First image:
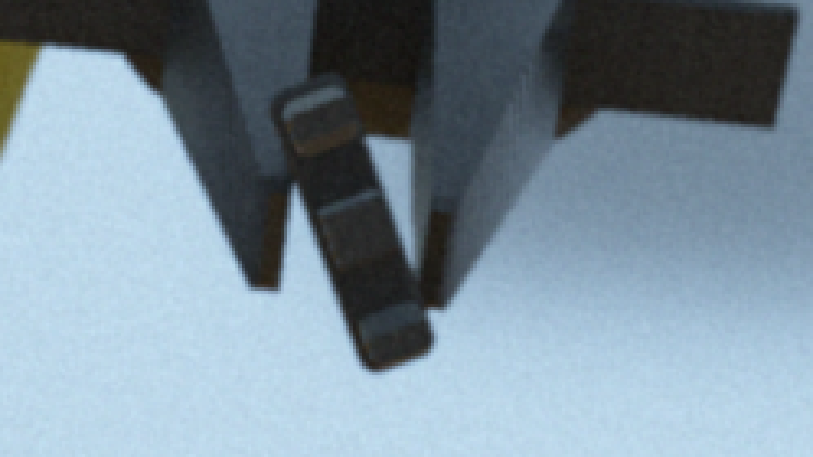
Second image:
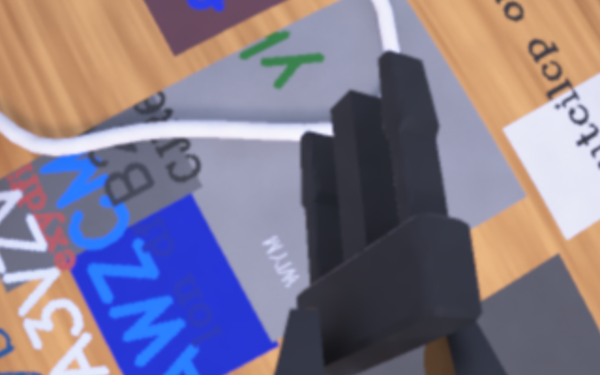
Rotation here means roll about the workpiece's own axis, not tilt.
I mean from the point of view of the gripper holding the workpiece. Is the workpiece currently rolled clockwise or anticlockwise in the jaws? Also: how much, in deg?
27 degrees clockwise
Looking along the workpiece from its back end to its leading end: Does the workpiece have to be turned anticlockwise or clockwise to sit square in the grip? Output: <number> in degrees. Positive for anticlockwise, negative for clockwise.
27
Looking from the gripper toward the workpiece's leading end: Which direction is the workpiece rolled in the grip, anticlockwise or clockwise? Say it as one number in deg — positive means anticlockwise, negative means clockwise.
-27
